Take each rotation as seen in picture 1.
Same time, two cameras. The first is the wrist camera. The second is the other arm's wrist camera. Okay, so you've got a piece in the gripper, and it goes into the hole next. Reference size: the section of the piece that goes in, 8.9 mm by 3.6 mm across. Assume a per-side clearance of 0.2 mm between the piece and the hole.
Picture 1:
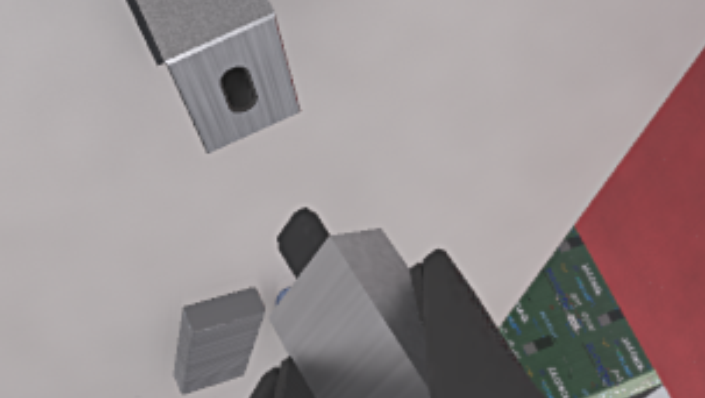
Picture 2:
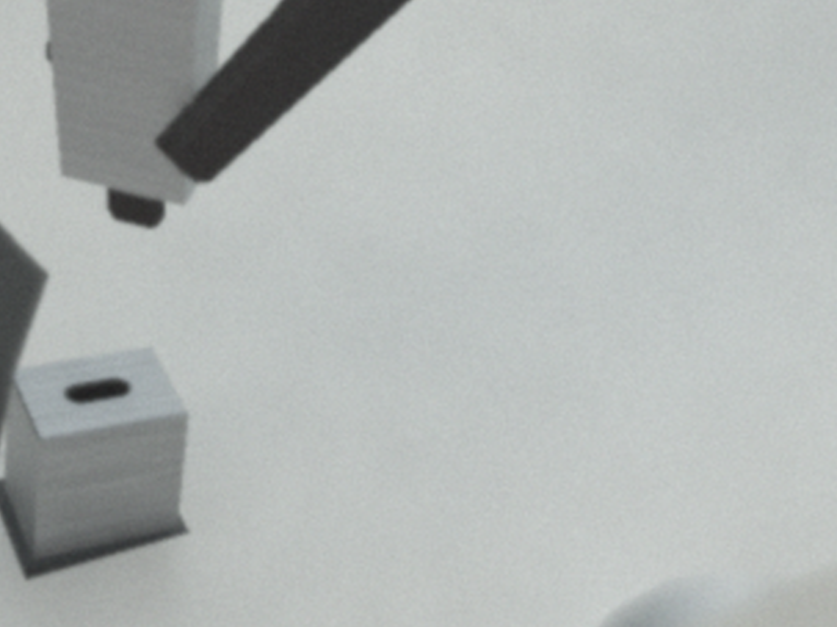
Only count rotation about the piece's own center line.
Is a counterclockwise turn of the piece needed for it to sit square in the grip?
no
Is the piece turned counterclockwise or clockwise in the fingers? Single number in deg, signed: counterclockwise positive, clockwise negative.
32
